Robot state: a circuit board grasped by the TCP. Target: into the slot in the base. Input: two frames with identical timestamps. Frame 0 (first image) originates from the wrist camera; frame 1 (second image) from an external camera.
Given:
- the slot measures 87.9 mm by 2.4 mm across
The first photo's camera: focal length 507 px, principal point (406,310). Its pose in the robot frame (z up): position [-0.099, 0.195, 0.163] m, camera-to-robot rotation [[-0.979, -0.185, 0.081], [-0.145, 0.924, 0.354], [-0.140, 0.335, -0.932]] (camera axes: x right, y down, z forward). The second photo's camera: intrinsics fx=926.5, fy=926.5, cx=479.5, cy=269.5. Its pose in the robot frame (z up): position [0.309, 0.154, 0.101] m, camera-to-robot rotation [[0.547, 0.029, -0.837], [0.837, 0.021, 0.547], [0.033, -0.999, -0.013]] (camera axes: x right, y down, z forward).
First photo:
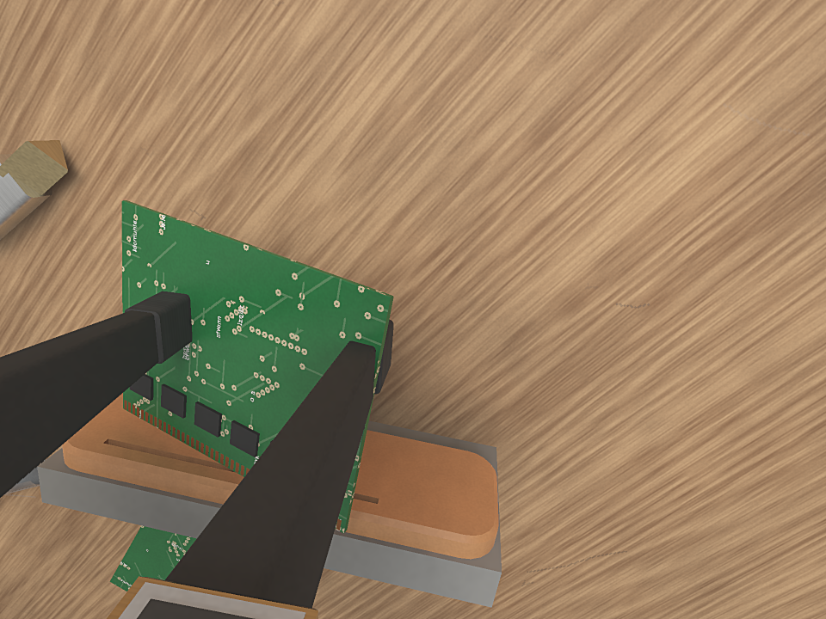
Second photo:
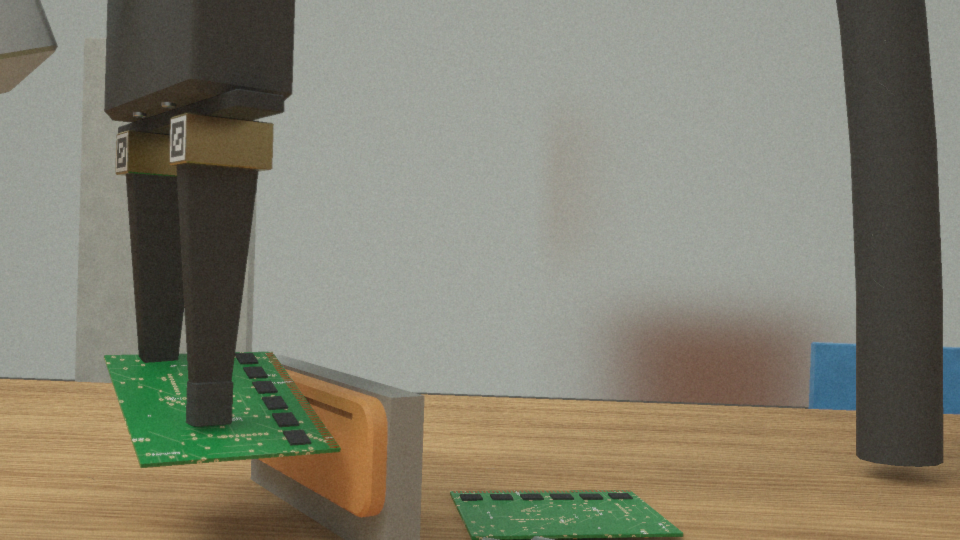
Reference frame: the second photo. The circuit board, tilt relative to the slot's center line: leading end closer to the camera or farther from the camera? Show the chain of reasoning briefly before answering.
If it were straight, the circuit board would be seen about 68° from end-on
It's seen about 70° from end-on
Its tail end leans 70 - 68 = 2° farther from the camera, so its leading end points closer to the camera
=> Closer

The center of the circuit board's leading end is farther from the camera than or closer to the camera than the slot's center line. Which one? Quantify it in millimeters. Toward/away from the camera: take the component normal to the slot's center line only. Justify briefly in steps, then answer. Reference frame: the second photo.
The second photo: leading end at (303,396), slot at (305,399)
The first photo: leading end at (224,464), slot at (238,470)
Let g be the gap along the axis, d the offset away from the second photo's camera, and s the offset downward in the second photo
s ≈ -1.1 mm
In the second photo it looks 0.9 mm out along the axis: 0.92 g + 0.38 d = 0.9
In the first photo it looks -4.2 mm across the axis (right is positive): 0.97 d + 0.25 s = -4.2
Solving: g = 2.6 mm, d = -4.0 mm
=> Closer, 4.0 mm

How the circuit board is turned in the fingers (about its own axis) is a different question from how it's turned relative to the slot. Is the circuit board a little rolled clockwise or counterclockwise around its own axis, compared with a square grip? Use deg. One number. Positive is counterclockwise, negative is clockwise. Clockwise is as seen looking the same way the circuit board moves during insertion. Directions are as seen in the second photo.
-18

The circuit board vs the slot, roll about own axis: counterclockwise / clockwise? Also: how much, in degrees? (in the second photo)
Clockwise, 18 deg

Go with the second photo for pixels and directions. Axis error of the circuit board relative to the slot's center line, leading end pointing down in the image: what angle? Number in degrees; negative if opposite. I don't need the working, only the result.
1
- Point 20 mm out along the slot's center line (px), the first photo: (240,414)
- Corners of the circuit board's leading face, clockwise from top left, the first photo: (127,411), (131,409), (340,526), (337,530)
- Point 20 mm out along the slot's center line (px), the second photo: (258,402)
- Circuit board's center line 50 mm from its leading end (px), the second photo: (175,403)
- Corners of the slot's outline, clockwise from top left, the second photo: (268,382), (350,413), (350,419), (268,388)
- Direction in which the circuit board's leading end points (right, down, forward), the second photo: [0.86, 0.02, 0.50]
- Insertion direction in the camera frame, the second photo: [0.84, 0.02, 0.55]
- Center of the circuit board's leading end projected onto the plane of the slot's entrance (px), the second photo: (309,396)
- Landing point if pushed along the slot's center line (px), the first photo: (224,471)

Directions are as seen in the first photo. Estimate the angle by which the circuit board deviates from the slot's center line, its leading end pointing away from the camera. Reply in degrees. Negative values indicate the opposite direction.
1

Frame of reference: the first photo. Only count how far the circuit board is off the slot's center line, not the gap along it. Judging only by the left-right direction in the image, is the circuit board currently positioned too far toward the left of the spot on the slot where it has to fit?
Yes

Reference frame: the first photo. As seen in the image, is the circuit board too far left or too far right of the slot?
Too far left
